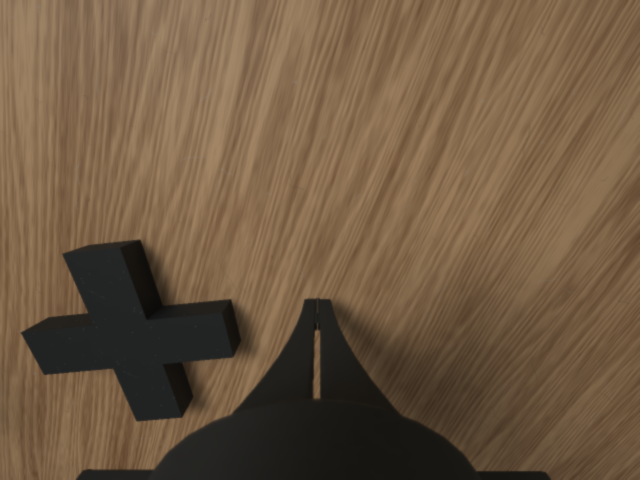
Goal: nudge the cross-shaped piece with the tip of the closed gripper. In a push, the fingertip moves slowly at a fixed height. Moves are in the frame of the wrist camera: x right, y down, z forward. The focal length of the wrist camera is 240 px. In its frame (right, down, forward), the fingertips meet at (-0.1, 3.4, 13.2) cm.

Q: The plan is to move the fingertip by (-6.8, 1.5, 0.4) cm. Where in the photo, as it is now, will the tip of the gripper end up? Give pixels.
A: (198, 326)

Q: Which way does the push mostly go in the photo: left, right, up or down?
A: left

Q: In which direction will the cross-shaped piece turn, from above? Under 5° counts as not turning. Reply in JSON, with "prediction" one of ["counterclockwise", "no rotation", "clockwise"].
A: {"prediction": "no rotation"}

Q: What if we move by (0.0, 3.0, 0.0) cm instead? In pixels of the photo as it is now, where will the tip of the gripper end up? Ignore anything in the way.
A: (317, 355)
